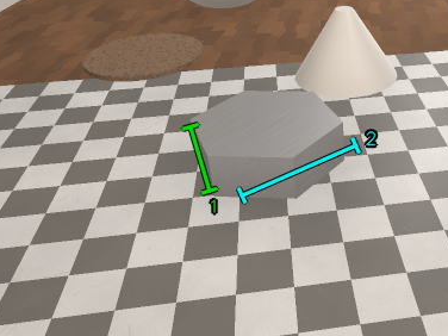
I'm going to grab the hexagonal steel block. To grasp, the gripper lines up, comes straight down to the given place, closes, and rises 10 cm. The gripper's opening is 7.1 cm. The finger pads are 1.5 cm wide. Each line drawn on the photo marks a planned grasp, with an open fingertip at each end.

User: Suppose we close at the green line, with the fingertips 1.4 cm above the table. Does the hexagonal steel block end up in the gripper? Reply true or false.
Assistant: false
